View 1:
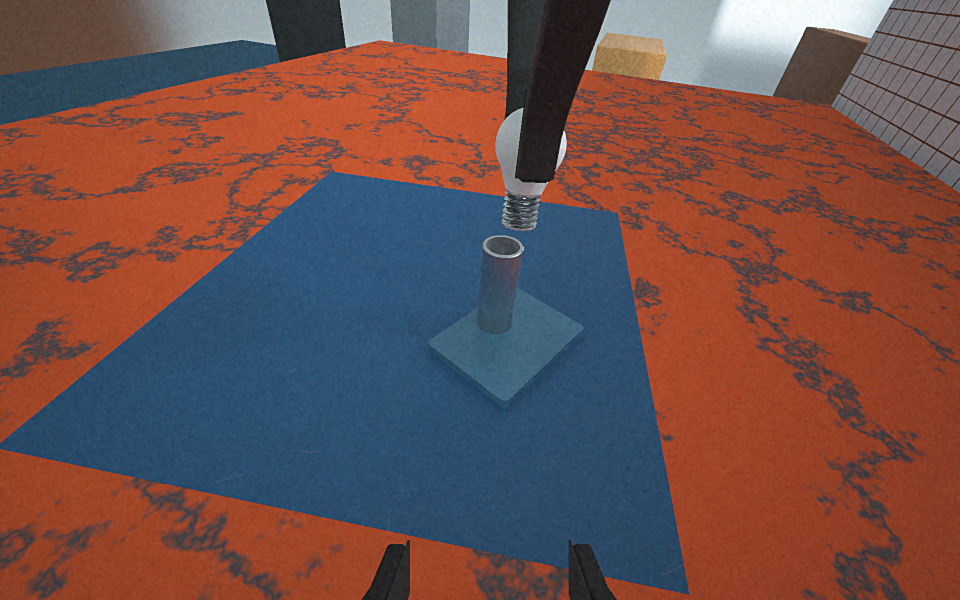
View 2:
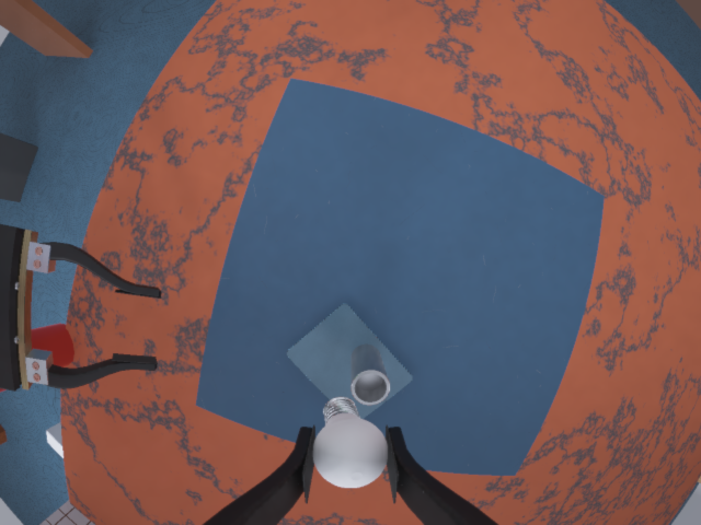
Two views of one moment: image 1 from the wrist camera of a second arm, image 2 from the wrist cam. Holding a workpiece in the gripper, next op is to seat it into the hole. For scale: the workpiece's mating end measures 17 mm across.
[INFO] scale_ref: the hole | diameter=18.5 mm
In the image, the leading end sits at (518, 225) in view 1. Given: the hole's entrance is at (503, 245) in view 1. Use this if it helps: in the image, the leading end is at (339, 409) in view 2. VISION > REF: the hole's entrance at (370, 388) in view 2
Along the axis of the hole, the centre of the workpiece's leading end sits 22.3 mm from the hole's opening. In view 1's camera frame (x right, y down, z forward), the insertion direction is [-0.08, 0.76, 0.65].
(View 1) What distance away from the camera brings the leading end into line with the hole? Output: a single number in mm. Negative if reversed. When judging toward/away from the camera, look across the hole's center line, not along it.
+16

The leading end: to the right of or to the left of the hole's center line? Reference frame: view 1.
Right

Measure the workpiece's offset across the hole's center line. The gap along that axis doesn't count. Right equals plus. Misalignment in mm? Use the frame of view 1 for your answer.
6 mm

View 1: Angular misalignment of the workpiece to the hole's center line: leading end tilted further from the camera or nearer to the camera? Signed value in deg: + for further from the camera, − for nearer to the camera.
-9
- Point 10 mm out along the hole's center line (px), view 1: (505, 229)
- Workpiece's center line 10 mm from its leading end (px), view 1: (521, 204)
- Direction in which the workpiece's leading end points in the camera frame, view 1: [-0.11, 0.85, 0.52]
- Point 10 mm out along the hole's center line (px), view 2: (371, 395)
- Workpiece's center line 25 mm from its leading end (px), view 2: (346, 437)
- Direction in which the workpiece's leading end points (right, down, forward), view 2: [-0.15, -0.05, 0.99]
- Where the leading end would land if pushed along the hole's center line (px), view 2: (341, 392)
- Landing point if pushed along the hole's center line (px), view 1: (512, 263)
